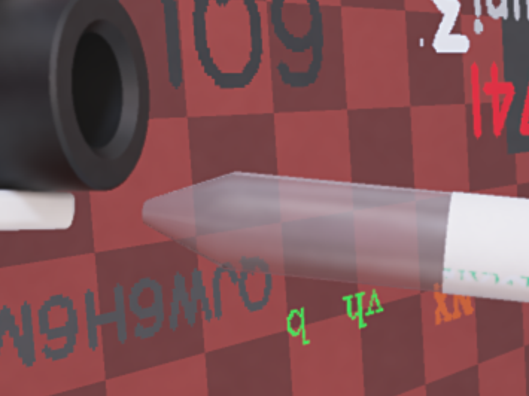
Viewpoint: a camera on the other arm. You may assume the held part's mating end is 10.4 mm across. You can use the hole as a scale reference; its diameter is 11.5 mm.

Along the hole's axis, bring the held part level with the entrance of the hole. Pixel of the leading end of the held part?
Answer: (143, 212)
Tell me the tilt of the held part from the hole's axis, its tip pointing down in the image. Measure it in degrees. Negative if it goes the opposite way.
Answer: -6
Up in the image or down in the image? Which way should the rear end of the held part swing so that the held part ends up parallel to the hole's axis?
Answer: Up
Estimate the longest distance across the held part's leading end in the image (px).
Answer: 24
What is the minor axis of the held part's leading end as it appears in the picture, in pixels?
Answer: 8
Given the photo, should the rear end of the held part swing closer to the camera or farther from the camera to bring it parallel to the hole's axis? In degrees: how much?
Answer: 6° closer
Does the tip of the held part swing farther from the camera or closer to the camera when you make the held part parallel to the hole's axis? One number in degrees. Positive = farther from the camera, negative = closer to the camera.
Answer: 6
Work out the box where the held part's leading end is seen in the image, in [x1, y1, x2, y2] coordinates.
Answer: [141, 200, 150, 224]
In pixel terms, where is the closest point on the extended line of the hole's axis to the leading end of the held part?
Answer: (110, 90)
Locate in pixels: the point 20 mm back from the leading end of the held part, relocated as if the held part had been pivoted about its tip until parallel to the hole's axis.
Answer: (326, 212)
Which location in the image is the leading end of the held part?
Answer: (146, 212)
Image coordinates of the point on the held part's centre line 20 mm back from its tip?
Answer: (330, 230)
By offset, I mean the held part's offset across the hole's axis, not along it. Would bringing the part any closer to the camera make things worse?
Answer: No
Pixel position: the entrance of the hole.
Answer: (107, 90)
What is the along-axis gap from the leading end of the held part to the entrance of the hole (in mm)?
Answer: 0
